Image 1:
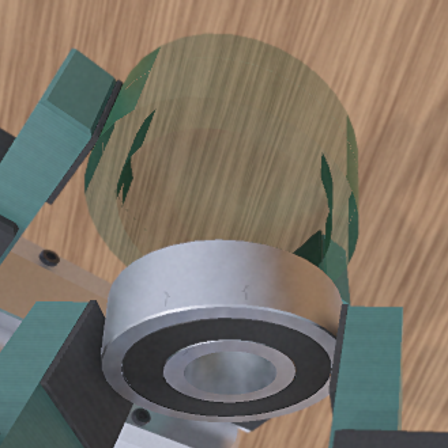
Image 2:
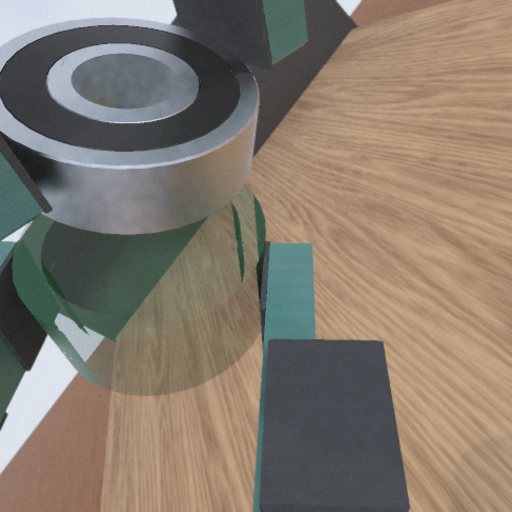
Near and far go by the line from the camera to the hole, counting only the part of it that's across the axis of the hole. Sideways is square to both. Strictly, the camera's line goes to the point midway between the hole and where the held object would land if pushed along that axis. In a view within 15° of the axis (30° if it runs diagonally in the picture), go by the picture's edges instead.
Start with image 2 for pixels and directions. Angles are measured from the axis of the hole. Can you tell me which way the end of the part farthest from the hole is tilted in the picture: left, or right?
Right
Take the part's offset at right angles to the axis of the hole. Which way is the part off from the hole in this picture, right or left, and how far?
Right, 4 mm
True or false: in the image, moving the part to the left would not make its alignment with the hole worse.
True
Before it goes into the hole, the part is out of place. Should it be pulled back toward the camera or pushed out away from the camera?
Pushed out
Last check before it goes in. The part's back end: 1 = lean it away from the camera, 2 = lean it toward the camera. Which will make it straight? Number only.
1
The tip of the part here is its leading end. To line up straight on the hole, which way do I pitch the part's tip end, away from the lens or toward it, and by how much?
Toward the lens, 5°
